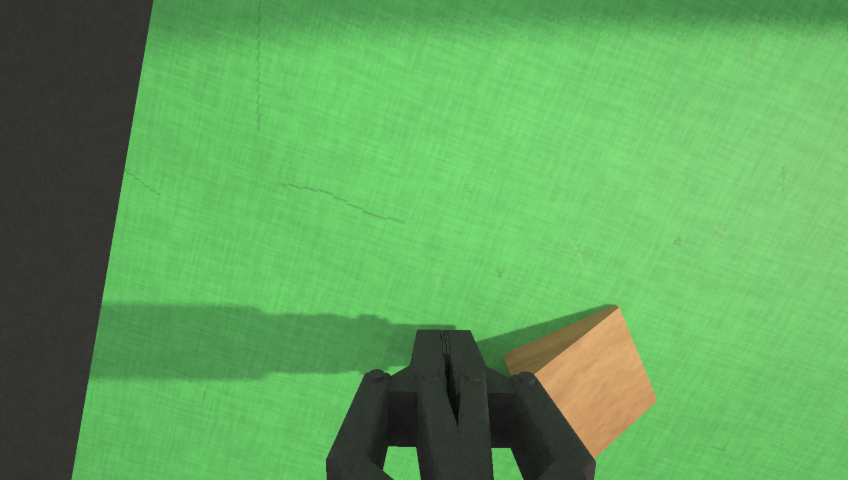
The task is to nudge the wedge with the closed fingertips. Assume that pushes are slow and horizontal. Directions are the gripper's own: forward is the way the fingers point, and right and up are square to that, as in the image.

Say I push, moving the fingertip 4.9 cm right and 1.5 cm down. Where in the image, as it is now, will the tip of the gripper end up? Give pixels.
(569, 387)

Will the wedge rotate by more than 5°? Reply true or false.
true

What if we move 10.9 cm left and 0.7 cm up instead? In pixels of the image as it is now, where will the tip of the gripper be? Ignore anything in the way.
(147, 330)
